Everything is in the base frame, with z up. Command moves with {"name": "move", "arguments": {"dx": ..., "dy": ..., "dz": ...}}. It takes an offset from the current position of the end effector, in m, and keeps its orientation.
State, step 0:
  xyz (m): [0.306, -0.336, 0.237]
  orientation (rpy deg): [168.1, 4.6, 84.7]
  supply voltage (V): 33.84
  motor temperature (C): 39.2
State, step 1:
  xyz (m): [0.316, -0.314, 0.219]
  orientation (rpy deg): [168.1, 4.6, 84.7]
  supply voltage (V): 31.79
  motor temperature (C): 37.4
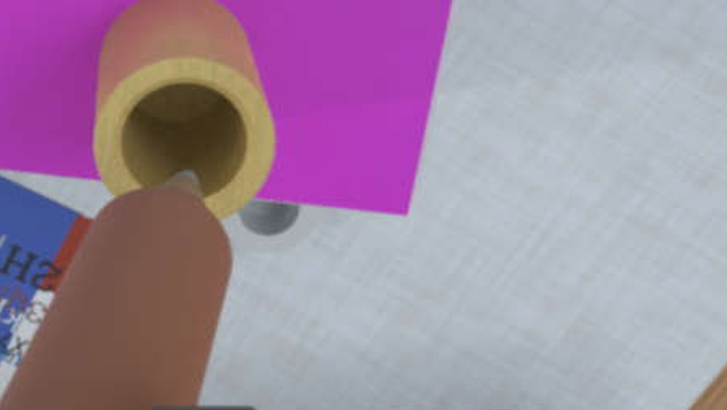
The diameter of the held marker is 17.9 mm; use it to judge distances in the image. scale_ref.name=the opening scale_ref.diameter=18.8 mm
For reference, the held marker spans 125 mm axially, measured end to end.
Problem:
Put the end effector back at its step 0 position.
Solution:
{"name": "move", "arguments": {"dx": -0.010, "dy": -0.022, "dz": 0.018}}
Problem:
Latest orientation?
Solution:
[168.1, 4.6, 84.7]
